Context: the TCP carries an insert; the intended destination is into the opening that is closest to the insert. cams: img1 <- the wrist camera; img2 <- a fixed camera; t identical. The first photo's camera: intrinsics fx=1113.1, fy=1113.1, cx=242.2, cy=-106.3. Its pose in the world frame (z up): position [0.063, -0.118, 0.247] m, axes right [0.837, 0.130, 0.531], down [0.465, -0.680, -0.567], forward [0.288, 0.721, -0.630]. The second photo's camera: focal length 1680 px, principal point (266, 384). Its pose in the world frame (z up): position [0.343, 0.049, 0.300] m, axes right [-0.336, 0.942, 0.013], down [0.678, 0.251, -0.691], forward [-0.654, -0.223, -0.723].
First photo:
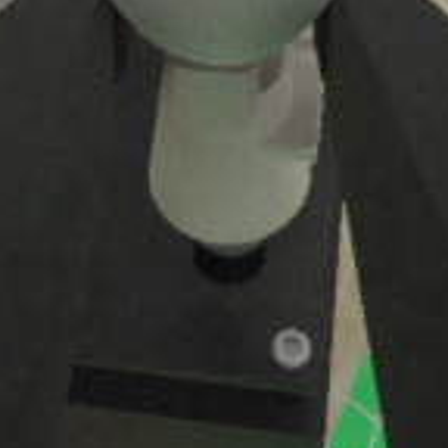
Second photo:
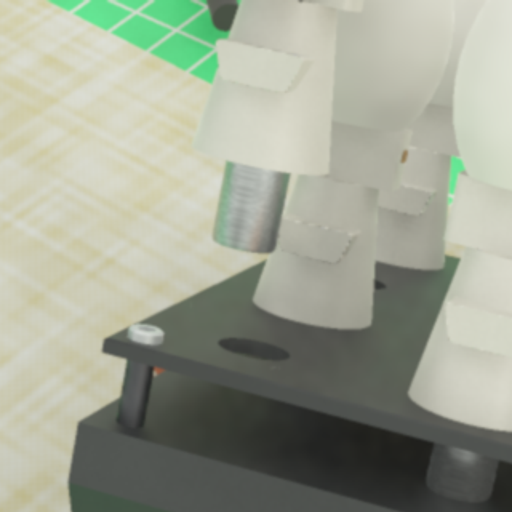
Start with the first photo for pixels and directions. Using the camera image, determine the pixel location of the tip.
(231, 224)

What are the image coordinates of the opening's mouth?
(229, 250)

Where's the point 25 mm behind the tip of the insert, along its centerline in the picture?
(228, 133)

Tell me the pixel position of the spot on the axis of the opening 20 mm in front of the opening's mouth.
(228, 187)

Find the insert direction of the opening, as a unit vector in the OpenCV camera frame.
[0.00, 0.73, 0.69]

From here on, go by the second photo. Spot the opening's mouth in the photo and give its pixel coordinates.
(254, 349)

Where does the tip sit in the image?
(243, 245)

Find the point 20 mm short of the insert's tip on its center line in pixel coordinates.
(265, 132)

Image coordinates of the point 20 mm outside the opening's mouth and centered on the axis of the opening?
(275, 239)

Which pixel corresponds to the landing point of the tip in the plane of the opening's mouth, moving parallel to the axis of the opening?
(224, 342)

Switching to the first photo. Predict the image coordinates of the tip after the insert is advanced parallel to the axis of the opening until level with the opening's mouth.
(231, 279)

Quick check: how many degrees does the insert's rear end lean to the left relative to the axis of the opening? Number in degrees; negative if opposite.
1

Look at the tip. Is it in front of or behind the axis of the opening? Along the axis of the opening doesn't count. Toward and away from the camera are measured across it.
In front

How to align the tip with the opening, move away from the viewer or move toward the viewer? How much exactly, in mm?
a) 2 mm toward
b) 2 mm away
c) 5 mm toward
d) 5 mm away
d

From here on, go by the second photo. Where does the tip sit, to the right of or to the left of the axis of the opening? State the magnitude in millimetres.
5 mm left

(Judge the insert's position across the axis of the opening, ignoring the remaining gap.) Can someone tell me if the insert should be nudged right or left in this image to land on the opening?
It should be nudged right.
